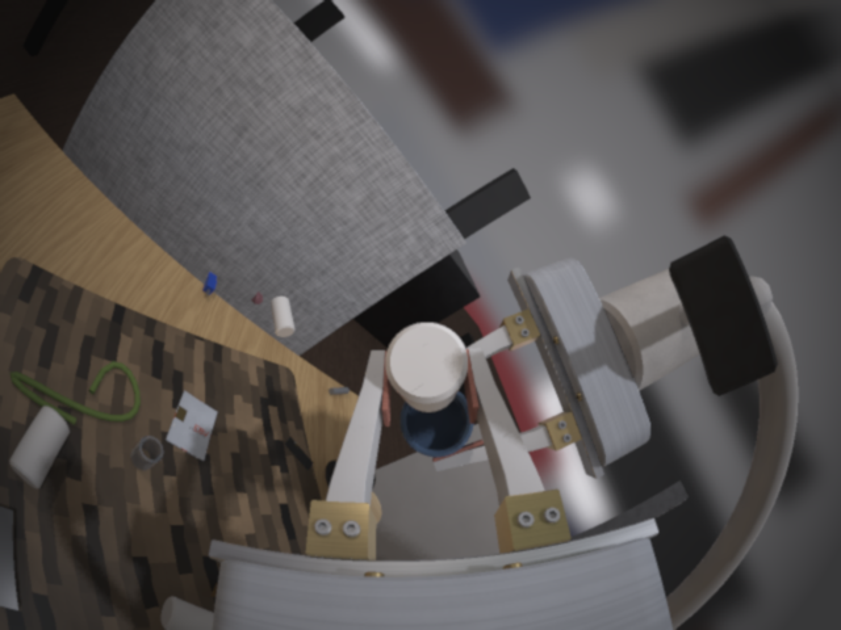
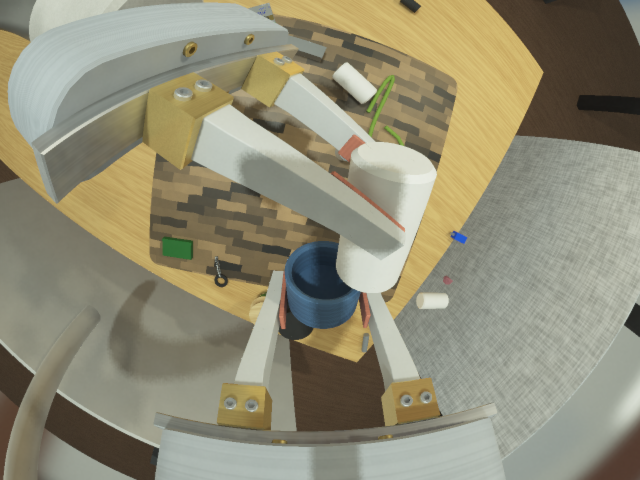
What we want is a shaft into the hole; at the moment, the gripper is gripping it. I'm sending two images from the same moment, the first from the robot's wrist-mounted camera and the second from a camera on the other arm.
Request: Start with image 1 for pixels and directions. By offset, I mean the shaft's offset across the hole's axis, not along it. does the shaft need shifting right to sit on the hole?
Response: yes
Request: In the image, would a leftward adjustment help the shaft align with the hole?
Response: No
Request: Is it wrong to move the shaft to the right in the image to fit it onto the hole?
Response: No
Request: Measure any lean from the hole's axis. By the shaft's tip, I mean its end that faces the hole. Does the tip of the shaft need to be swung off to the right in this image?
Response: No.
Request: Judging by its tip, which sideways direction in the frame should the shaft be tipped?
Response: Left
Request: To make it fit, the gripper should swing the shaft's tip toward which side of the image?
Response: Left
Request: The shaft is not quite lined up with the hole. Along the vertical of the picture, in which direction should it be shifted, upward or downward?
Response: Downward
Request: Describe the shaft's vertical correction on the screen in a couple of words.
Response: Move it down
